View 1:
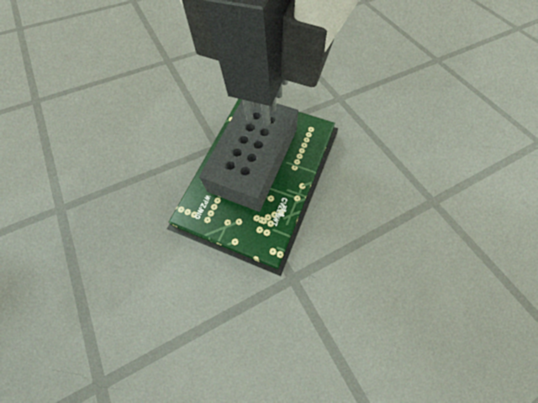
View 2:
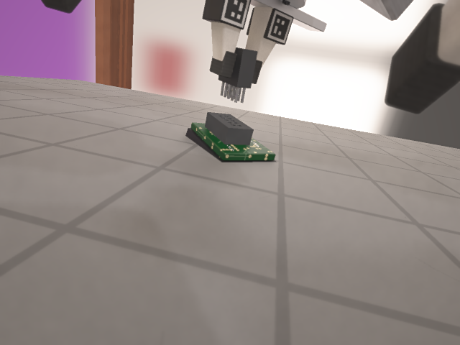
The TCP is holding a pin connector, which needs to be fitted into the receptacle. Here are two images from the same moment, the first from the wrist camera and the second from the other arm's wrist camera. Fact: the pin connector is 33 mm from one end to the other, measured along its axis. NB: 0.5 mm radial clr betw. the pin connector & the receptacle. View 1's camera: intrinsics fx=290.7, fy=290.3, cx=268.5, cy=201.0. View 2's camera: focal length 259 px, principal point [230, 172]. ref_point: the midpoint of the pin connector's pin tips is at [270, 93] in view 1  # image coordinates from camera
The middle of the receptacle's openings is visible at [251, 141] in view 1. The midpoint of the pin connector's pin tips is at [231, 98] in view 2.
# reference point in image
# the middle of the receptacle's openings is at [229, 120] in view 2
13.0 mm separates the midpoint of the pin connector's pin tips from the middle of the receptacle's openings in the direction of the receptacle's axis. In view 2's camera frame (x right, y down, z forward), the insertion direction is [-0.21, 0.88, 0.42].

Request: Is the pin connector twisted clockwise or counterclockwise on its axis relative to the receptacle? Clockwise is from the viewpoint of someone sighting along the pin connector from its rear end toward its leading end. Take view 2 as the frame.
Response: Counterclockwise
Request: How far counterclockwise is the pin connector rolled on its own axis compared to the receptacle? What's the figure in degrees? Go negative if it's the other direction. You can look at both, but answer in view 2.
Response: 2.7
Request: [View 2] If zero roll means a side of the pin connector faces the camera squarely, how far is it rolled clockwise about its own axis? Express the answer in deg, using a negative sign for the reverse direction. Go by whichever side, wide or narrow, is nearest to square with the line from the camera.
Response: -32.0
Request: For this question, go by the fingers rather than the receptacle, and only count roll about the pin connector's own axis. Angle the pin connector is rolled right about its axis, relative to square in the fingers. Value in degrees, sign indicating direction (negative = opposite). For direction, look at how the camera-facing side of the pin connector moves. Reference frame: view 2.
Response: -0.1
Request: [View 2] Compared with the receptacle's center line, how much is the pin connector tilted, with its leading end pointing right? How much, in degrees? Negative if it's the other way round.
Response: 3.0
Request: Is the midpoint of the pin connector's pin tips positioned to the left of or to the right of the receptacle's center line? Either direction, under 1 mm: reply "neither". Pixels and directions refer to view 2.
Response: Left
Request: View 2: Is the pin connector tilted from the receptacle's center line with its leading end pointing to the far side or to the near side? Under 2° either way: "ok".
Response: ok
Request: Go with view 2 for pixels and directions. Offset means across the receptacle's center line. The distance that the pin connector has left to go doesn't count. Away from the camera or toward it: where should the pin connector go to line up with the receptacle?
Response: Toward it
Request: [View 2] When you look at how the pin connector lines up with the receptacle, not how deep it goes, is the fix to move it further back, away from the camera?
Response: No
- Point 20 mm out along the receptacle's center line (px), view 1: [244, 97]
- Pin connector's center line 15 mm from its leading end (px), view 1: [266, 47]
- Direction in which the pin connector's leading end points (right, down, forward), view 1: [0.07, 0.41, 0.91]
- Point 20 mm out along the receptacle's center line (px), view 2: [235, 91]
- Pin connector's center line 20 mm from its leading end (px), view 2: [236, 69]
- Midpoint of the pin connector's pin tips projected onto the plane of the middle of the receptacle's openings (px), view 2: [227, 116]
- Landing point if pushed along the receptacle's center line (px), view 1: [271, 122]
